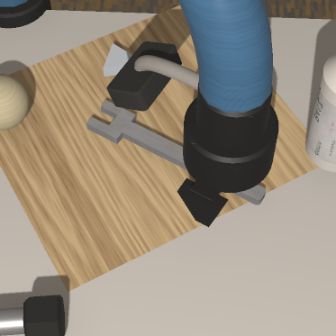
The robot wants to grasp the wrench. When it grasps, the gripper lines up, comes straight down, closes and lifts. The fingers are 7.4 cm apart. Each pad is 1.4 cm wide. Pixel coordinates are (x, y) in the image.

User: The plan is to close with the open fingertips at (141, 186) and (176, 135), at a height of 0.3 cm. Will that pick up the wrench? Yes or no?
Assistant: Yes
